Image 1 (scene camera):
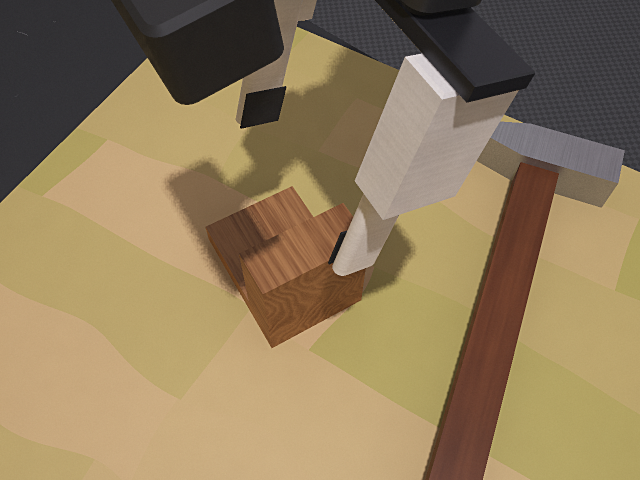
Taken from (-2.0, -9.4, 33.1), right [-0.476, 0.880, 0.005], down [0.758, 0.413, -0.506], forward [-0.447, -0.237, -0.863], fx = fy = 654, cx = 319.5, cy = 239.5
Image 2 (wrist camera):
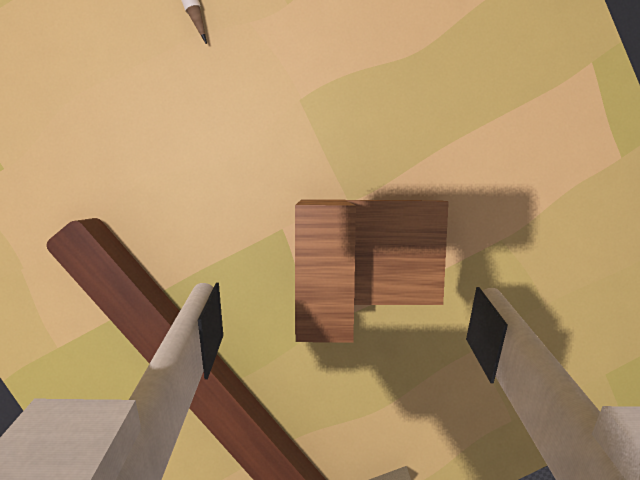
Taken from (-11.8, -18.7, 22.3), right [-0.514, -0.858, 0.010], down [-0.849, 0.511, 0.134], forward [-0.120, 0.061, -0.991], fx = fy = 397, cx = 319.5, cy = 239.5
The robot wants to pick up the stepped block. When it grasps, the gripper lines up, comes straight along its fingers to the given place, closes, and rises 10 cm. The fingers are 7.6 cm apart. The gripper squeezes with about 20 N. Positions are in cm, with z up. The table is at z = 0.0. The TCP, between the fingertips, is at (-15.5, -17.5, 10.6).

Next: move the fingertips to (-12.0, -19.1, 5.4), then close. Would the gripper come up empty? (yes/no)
no

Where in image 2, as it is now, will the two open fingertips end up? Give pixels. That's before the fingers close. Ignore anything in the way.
(237, 185) and (417, 188)

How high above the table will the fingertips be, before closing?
5.4 cm
